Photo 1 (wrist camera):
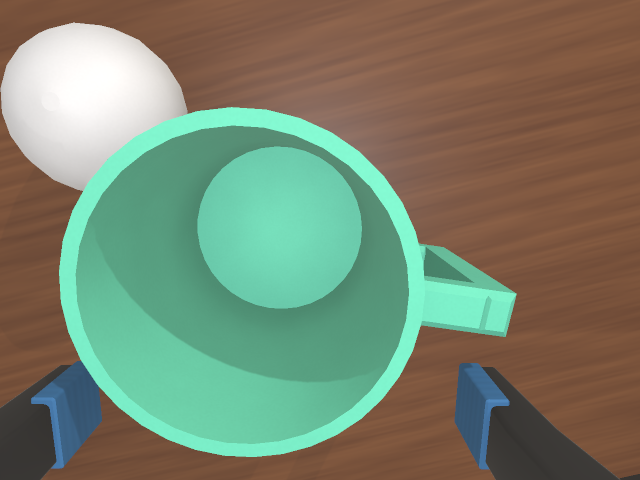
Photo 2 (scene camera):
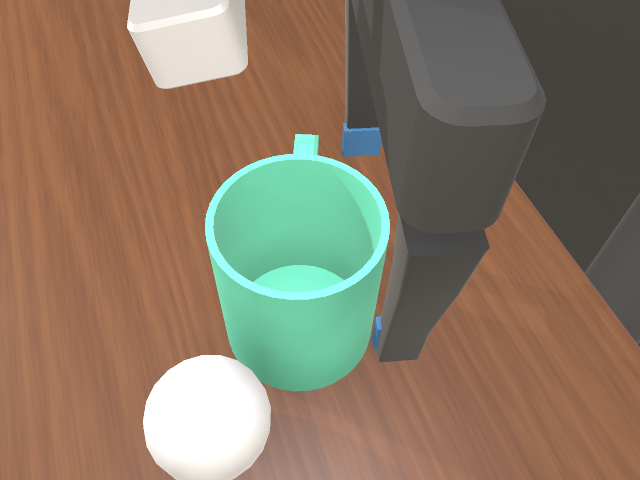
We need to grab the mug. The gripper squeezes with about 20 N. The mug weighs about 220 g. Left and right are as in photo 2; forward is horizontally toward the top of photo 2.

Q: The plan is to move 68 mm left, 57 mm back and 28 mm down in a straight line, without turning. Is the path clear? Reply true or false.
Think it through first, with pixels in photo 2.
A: Path of the gripper's tip: (376, 236) to (226, 374)
Height above the table: 69 mm to 41 mm
After 18 mm, a finger hits the mug at (317, 153).
Answer: false
